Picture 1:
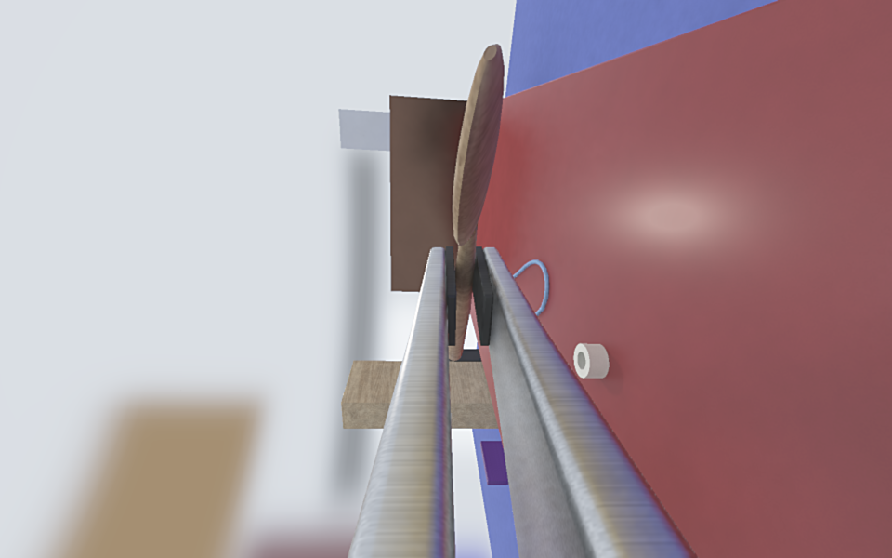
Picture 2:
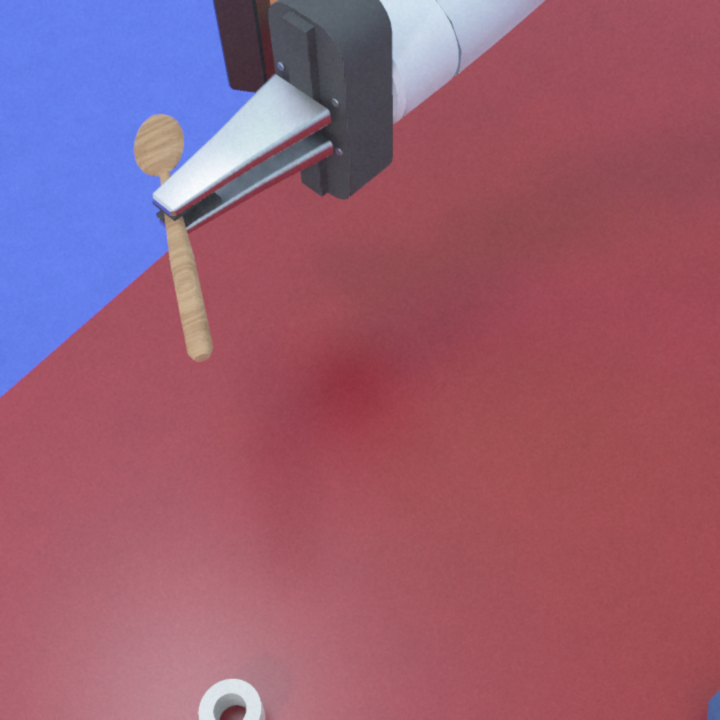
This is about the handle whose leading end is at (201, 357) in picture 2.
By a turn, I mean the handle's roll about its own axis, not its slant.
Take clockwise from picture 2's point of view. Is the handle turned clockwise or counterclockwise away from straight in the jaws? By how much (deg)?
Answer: counterclockwise, 17°

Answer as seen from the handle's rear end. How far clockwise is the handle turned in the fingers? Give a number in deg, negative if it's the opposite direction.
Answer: 17

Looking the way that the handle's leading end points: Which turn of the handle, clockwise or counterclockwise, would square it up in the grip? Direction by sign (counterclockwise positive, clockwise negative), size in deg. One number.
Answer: 17

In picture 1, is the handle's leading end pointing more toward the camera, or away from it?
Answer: away
